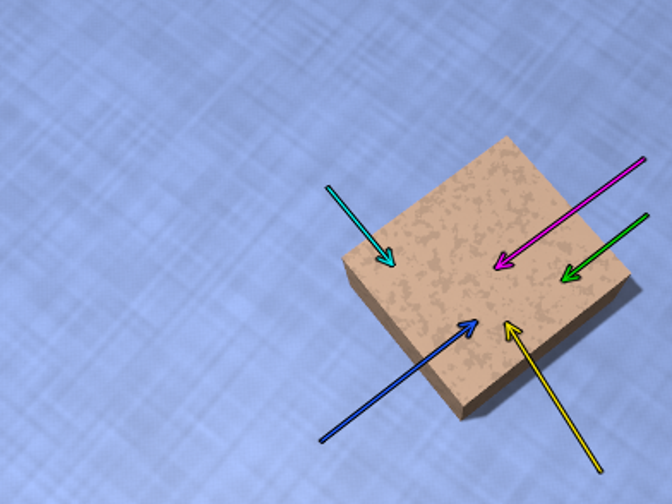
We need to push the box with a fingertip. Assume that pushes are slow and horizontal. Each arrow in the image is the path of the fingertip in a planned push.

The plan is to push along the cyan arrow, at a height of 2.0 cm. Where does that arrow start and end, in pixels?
From [328, 187] to [392, 264]

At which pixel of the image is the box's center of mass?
[483, 279]

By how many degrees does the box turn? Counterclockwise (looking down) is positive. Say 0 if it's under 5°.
15
